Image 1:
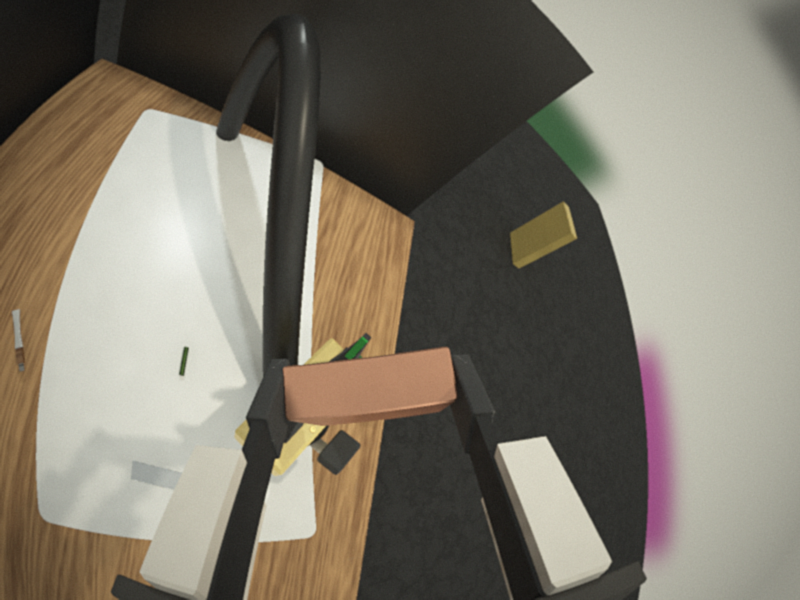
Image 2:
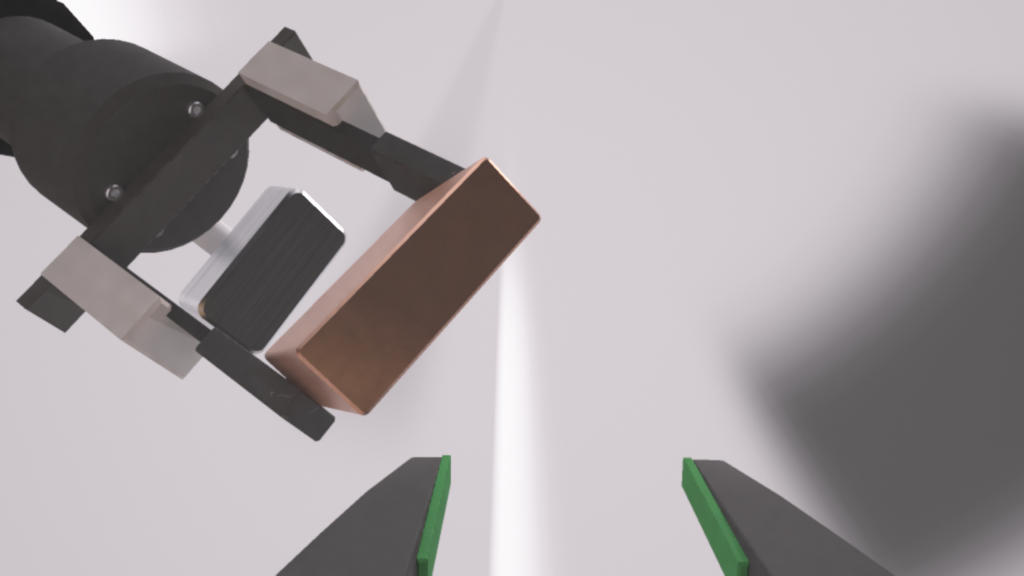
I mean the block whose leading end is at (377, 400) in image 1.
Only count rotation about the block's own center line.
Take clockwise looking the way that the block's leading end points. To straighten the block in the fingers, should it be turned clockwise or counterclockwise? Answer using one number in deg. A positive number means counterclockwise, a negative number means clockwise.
-5
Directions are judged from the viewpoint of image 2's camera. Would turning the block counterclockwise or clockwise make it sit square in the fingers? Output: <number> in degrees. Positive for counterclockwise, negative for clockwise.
+5
